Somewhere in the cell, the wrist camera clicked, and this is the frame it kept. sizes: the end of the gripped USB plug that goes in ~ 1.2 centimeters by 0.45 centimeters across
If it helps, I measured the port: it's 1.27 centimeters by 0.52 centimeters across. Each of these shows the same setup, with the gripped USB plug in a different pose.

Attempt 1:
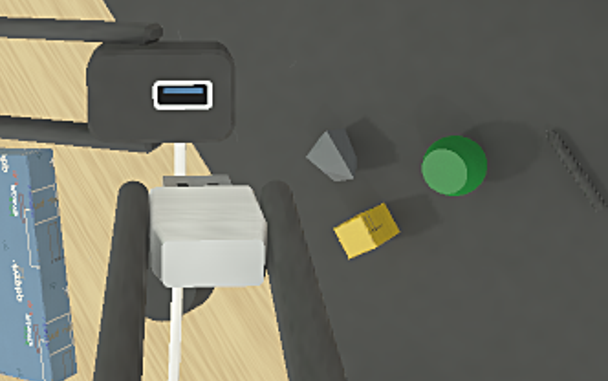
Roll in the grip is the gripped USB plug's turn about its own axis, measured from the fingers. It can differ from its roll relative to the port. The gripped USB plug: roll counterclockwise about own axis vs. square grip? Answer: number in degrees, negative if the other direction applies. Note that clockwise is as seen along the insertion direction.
0

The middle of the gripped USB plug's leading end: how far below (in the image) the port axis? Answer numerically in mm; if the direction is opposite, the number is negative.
3.3

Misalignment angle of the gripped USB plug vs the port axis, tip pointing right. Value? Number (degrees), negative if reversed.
-2

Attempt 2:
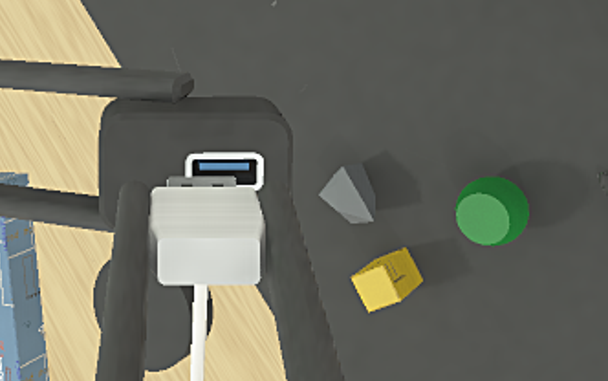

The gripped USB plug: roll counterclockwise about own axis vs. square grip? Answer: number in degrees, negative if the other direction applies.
0

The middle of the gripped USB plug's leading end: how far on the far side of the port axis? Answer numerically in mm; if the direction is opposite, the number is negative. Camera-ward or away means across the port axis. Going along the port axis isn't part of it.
-2.0

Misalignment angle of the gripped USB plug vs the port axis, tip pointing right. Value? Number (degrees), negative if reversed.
2

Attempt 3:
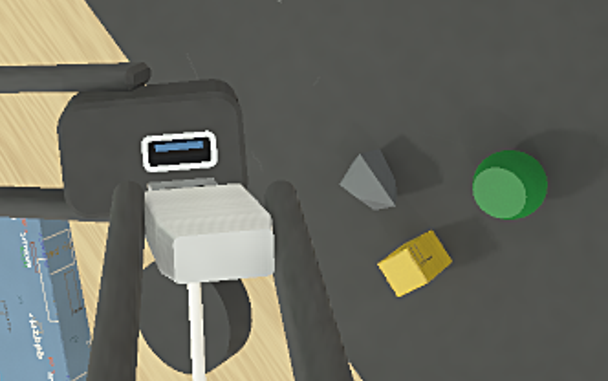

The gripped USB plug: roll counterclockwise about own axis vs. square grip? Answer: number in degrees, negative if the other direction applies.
2

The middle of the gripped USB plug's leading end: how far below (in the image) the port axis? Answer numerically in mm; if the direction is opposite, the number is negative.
2.3

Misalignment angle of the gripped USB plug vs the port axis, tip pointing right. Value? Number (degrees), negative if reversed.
-10
